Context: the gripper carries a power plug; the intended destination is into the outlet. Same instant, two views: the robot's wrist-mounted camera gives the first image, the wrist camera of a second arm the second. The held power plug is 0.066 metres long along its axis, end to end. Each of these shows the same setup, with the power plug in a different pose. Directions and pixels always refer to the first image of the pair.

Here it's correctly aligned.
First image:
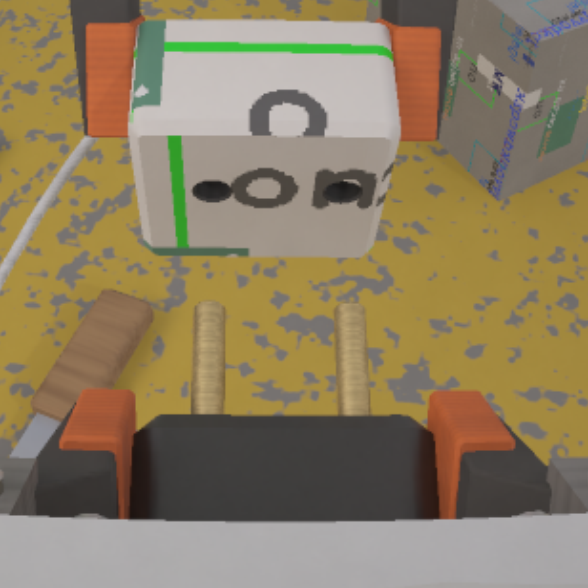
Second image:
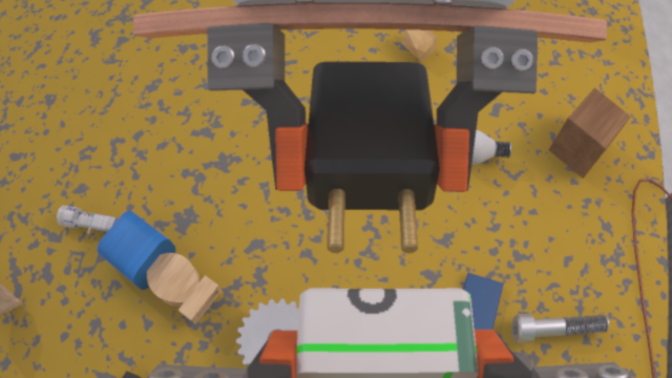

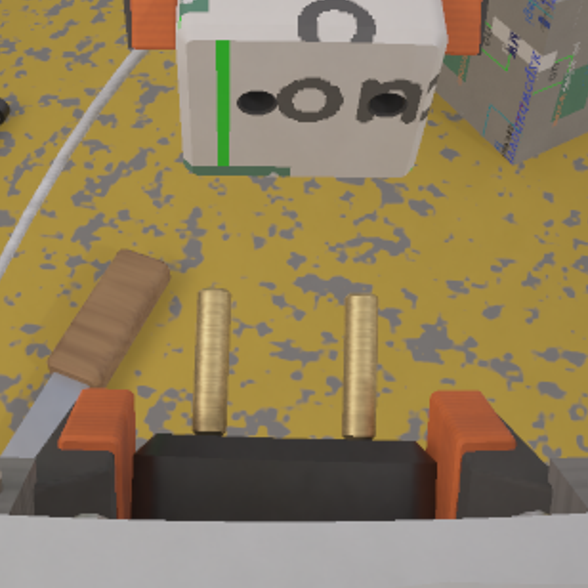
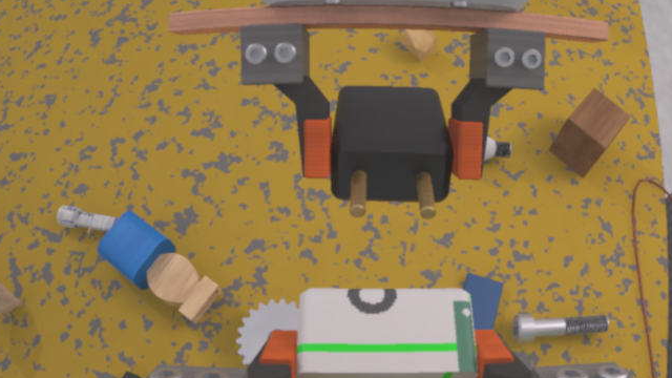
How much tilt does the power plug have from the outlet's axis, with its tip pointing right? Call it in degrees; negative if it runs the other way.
+3.1
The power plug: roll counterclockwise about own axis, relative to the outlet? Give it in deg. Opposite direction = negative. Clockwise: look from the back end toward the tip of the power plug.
0.0
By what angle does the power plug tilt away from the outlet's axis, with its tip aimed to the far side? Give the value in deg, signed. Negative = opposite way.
-18.1
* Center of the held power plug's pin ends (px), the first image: (288, 292)
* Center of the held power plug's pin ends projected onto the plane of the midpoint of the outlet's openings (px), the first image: (283, 104)
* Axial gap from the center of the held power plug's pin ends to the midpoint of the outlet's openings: 30.4 mm

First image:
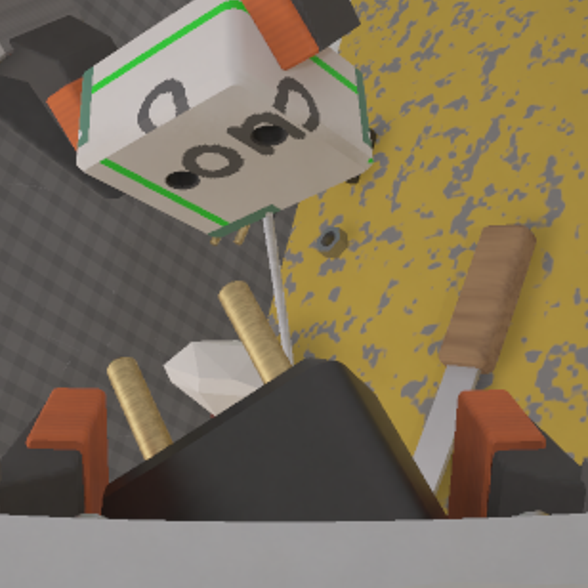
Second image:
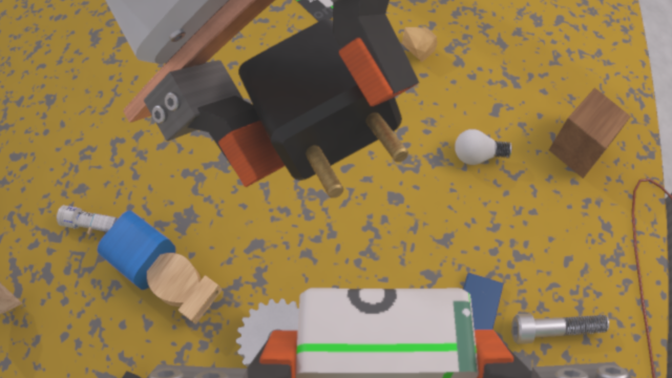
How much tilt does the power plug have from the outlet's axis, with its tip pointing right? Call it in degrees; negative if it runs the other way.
-22.5
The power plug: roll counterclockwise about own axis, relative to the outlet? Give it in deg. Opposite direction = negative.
-17.6
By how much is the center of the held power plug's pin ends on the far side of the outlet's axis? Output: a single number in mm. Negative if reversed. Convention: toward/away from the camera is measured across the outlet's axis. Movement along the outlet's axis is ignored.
-9.4
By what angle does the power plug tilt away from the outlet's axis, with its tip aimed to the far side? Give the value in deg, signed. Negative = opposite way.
+9.4
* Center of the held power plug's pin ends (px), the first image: (175, 327)
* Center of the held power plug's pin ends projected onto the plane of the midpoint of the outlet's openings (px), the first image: (176, 125)
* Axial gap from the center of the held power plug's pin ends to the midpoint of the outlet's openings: 33.6 mm

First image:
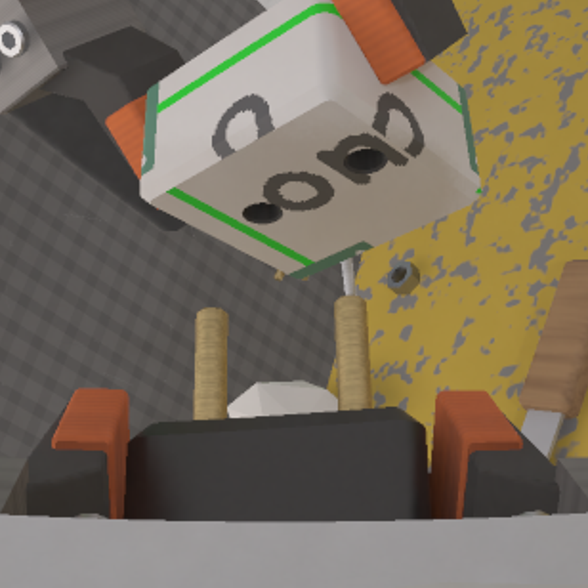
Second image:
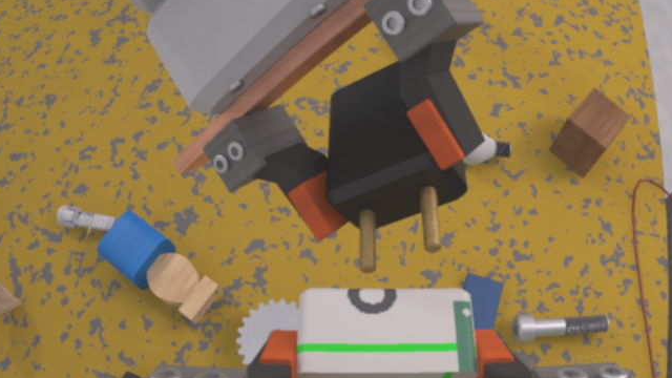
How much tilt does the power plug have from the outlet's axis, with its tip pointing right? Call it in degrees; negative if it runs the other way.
0.0
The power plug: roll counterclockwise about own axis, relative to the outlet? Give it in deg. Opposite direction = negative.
-33.2
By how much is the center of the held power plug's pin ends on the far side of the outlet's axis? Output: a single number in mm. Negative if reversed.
+4.9
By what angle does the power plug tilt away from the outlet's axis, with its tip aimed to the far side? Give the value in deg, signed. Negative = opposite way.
0.0
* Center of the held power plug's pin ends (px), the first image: (280, 306)
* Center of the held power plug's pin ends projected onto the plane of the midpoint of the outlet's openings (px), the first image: (278, 208)
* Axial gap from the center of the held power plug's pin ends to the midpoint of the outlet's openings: 15.8 mm
